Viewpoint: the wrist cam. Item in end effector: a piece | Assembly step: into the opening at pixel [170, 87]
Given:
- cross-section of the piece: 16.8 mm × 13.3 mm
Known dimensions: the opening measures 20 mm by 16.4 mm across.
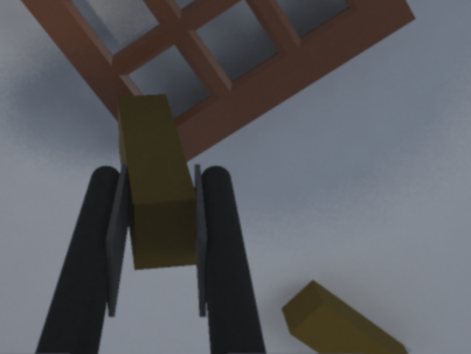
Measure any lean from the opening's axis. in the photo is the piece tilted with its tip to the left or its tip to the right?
left
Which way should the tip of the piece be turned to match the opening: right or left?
Right
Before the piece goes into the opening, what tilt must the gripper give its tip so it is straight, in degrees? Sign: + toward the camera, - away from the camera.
-2°
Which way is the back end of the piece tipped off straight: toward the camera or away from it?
The back end is tipped away from the camera.
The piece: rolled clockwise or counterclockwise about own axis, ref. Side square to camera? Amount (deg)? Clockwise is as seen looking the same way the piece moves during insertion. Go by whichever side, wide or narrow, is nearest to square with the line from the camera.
10 deg clockwise
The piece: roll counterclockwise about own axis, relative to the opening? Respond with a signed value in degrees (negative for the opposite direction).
-34
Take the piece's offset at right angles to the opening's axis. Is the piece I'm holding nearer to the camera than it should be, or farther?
It's farther than it should be.
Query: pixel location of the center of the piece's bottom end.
[141, 122]
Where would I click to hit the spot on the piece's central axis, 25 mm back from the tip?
[151, 168]
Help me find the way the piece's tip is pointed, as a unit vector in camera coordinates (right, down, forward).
[-0.14, -0.40, 0.90]
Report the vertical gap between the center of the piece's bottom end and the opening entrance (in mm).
11.7
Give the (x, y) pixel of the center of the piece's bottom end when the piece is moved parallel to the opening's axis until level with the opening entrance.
[140, 105]
